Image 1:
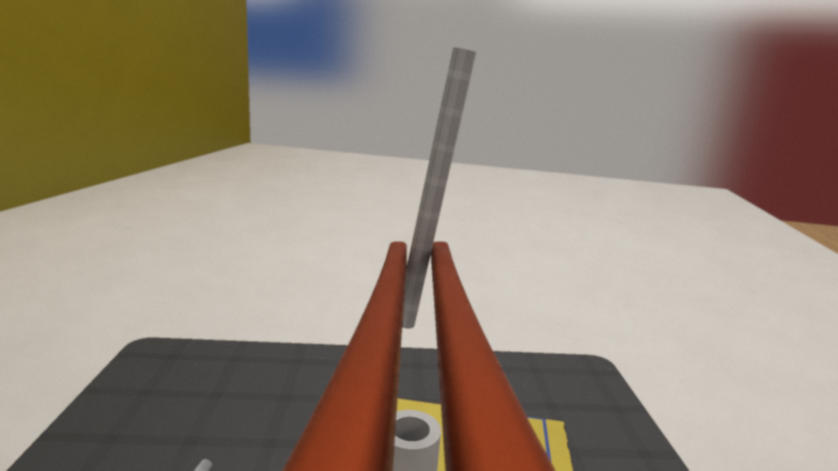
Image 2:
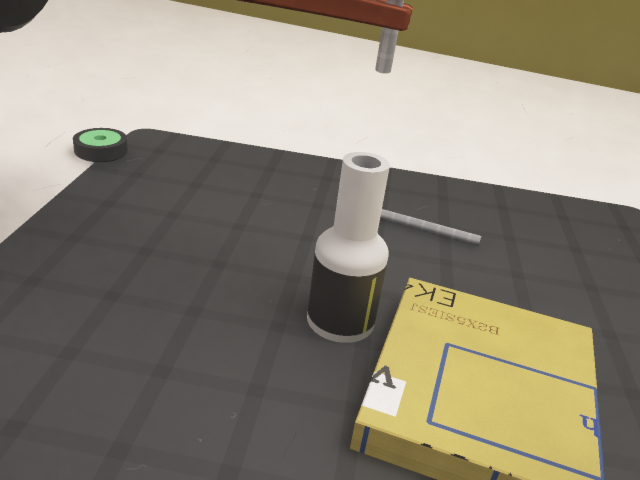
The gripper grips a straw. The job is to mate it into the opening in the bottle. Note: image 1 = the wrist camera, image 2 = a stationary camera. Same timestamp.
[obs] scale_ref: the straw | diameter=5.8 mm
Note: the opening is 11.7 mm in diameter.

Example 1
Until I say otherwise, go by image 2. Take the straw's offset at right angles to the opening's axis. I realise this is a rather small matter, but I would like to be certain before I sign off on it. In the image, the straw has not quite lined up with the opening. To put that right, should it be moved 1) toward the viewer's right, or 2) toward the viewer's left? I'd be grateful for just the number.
2
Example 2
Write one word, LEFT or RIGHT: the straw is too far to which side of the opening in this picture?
RIGHT
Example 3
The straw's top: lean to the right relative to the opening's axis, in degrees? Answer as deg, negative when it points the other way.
1
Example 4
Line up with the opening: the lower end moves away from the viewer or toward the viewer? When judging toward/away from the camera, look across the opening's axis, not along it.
Toward
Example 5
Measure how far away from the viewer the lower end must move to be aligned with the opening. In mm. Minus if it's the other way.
-3.9
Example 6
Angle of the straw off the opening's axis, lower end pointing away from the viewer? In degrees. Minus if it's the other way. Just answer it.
8
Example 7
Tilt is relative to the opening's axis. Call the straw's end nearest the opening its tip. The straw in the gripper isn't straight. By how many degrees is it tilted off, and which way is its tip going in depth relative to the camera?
8°, tip away from the camera
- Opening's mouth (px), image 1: (411, 428)
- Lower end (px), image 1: (404, 323)
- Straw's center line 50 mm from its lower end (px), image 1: (442, 151)
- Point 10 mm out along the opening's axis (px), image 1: (413, 400)
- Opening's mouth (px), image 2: (366, 161)
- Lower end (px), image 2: (383, 70)
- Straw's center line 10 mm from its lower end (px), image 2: (387, 43)
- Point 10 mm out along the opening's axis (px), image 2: (370, 137)
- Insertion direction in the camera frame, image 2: [-0.10, 0.85, 0.52]
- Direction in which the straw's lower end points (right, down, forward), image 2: [-0.09, 0.77, 0.64]
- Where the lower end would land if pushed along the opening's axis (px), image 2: (368, 157)
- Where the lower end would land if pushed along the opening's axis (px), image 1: (398, 426)
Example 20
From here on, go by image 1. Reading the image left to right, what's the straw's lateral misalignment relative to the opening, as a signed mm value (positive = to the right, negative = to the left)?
-3.9 mm
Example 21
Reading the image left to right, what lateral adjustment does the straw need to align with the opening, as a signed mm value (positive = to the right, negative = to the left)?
+3.9 mm
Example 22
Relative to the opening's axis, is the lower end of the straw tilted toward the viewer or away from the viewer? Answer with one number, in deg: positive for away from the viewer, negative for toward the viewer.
-1
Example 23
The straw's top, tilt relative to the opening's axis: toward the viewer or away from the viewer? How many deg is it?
Away, 1°
